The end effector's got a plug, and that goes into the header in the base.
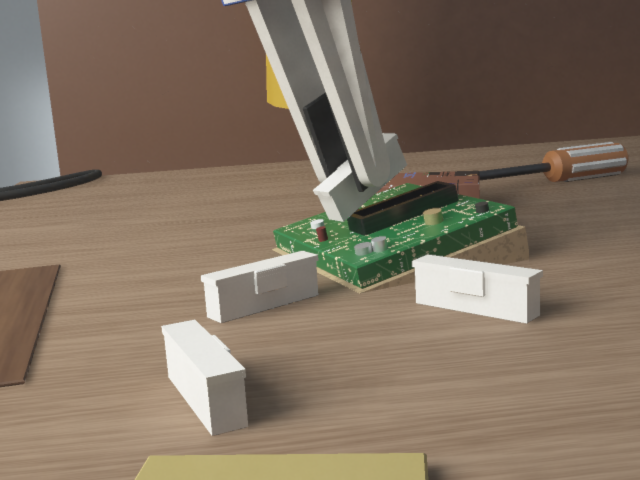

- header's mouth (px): (401, 199)
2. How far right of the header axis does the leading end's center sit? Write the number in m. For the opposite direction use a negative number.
-0.0117
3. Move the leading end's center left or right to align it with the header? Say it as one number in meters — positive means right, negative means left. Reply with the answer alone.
+0.0117
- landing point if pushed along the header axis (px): (372, 206)
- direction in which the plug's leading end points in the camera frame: [0.39, 0.79, 0.46]
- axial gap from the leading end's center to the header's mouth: 0.0058 m
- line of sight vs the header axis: 74°
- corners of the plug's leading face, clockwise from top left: (329, 219), (392, 164), (407, 165), (343, 222)
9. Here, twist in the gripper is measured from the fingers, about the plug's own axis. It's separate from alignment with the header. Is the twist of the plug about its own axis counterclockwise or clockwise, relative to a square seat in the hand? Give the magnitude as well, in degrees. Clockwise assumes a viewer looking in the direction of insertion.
clockwise, 9°
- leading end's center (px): (369, 192)
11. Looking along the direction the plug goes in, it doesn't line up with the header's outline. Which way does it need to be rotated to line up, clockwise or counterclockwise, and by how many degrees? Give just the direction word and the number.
clockwise 13
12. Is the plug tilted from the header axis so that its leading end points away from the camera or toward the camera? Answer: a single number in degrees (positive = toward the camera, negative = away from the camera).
-12
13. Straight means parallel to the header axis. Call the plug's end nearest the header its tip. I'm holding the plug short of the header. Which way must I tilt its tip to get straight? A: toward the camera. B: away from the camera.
A
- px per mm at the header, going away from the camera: 0.7
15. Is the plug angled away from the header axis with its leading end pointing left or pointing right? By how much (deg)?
right, 10°
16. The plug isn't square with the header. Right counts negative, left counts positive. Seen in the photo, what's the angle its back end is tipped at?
10°
